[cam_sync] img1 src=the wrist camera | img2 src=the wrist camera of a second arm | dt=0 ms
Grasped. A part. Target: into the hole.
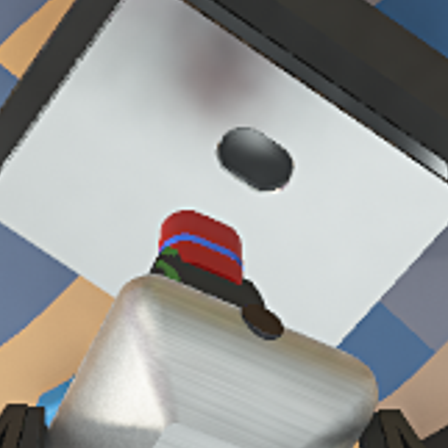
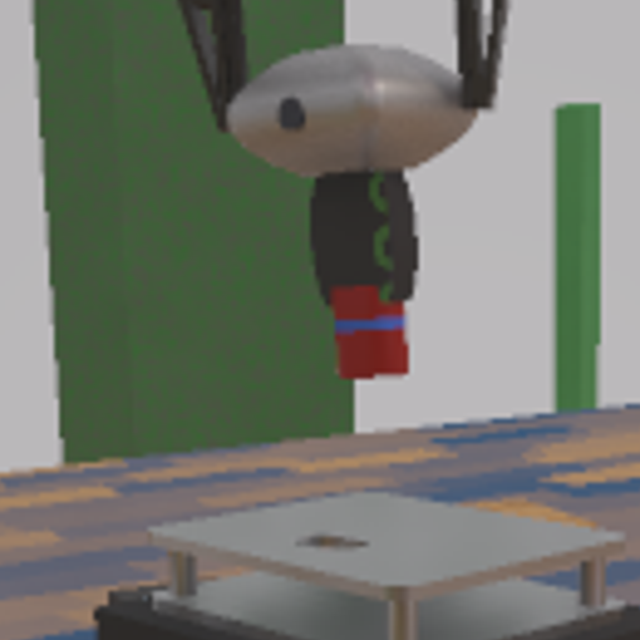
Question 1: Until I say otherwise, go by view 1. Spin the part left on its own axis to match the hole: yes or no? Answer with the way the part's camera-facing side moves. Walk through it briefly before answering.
Across its leading end, its midline runs from (164, 222) to (236, 252)
Matched to the hole, that would run from (168, 217) to (232, 257)
So it's rolled about 10° left
Answer: No

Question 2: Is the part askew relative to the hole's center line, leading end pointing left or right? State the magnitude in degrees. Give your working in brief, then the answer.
Leading end at (200, 237)
30 mm back along its center line: (201, 357)
If it were straight, that would be at (186, 350)
The difference has a component of 15.3 px right
At about 7.86 px/mm, that's 15.3 / 7.86 = 1.9 mm
Its back end leans asin(1.9 / 30) = 4° that way, so its leading end points left
Answer: 4 degrees left

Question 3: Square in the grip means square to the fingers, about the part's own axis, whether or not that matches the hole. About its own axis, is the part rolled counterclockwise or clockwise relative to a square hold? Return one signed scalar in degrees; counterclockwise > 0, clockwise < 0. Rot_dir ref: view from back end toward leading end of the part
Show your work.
Across its leading end, its midline runs from (164, 222) to (236, 252)
Square in the fingers, that would run from (161, 237) to (240, 237)
So it's rolled about 26° clockwise
Answer: -26
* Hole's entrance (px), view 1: (255, 160)
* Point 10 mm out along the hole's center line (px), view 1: (254, 184)
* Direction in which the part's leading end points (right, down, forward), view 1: [0.05, -0.32, 0.95]
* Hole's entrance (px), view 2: (331, 541)
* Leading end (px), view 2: (374, 376)
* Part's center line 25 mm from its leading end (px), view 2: (362, 225)
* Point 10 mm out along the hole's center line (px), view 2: (330, 484)
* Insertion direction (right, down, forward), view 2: [0.01, 0.97, 0.23]
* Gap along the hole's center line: 28.7 mm
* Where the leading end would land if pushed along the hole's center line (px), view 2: (377, 542)
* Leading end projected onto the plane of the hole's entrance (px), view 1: (210, 161)

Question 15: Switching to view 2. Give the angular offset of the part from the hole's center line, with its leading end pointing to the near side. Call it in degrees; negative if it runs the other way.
3
